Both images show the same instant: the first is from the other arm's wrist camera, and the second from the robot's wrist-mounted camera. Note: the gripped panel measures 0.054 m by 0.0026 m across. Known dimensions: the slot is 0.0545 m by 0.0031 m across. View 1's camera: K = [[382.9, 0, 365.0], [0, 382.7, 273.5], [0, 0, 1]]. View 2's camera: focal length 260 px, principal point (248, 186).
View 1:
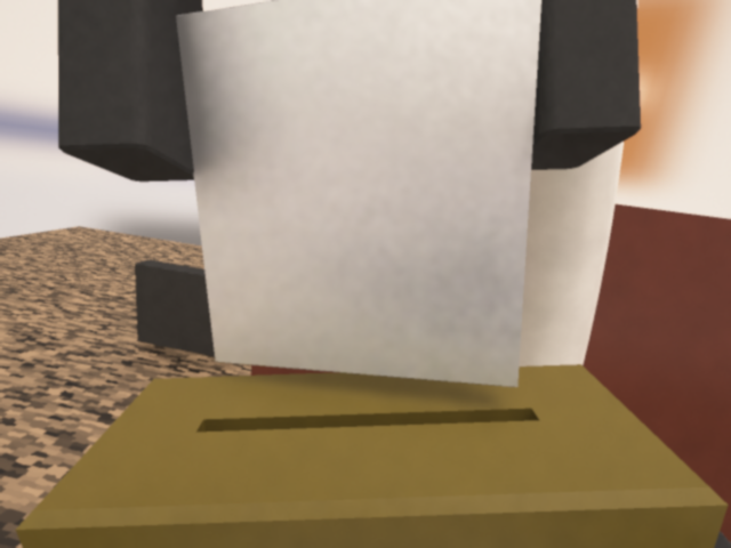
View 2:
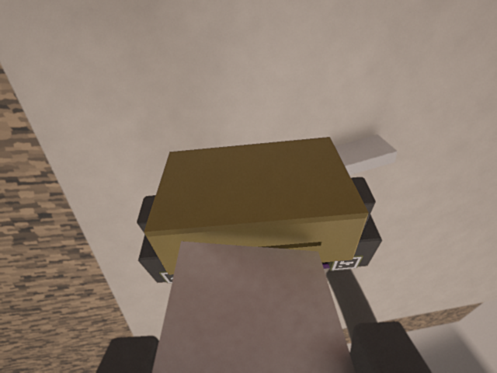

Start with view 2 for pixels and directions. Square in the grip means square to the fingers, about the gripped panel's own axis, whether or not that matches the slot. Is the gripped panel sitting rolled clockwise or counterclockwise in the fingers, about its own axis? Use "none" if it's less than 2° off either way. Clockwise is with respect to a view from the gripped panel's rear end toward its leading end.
Clockwise

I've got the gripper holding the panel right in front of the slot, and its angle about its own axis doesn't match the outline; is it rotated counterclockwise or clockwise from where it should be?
It's rotated 14° clockwise from where it should be.

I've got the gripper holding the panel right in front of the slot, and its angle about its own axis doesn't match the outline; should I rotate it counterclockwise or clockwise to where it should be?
Rotate it 14° counterclockwise.

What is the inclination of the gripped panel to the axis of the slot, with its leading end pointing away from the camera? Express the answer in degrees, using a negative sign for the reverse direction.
5

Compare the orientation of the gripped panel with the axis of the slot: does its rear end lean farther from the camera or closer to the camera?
Closer

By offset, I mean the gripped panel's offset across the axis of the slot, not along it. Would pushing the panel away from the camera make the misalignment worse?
No

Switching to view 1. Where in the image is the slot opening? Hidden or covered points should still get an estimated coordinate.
(367, 419)

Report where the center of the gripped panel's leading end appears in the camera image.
(354, 370)

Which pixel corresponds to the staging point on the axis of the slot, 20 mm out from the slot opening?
(363, 305)

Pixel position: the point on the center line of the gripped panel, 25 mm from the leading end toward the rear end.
(349, 229)

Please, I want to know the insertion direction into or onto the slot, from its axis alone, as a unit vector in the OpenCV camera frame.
[0.03, 0.95, 0.30]

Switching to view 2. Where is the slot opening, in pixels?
(257, 249)

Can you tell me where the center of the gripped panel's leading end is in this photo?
(251, 248)

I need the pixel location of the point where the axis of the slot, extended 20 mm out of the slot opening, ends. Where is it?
(260, 295)

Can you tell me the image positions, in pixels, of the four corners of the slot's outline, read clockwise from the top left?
(192, 252), (321, 241), (321, 245), (194, 256)

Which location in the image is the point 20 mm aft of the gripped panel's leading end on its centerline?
(254, 296)

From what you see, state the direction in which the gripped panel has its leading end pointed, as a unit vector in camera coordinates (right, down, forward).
[-0.04, -0.60, 0.80]

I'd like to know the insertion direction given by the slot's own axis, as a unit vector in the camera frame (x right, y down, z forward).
[-0.04, -0.67, 0.74]

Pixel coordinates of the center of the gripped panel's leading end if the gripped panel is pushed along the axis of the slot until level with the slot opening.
(250, 238)

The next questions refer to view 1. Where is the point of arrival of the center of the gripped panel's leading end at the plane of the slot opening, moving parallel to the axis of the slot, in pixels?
(355, 392)
